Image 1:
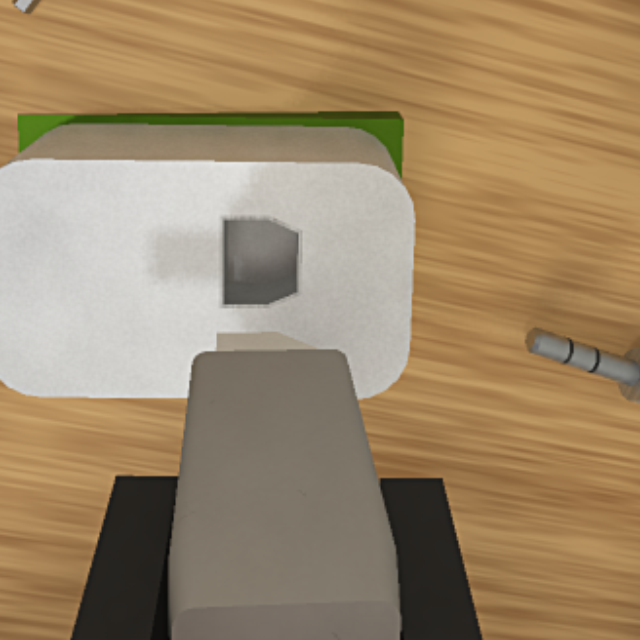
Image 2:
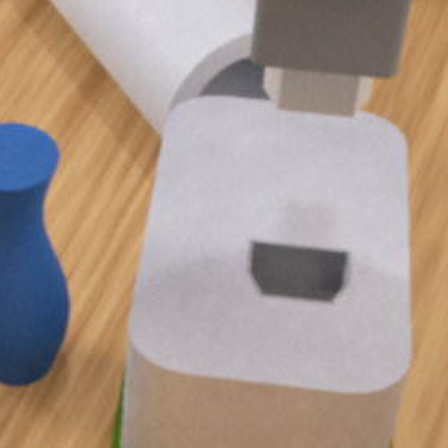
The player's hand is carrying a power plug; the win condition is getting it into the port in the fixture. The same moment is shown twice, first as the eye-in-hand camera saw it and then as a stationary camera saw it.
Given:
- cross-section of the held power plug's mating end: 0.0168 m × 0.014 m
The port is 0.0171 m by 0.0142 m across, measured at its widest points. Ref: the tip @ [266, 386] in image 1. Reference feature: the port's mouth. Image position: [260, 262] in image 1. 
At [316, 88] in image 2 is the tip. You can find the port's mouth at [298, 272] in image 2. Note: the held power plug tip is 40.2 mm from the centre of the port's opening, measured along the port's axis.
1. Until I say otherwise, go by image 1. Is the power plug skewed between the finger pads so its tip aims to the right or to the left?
Left

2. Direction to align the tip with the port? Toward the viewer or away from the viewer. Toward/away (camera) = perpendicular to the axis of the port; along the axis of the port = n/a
Toward

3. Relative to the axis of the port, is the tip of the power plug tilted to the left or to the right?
Left

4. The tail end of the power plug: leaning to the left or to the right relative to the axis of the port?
Right
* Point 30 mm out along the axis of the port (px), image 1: [254, 338]
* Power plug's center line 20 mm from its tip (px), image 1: [272, 480]
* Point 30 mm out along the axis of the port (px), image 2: [320, 134]
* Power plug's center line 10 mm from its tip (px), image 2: [324, 35]
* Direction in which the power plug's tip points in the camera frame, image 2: [-0.02, 0.70, 0.72]
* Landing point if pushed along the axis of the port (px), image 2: [286, 279]
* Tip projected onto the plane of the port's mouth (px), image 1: [271, 272]

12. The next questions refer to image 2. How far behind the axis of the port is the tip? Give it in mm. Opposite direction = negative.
-2.3

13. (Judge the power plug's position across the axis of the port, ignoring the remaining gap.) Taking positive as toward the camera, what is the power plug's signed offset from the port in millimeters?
+2.3 mm
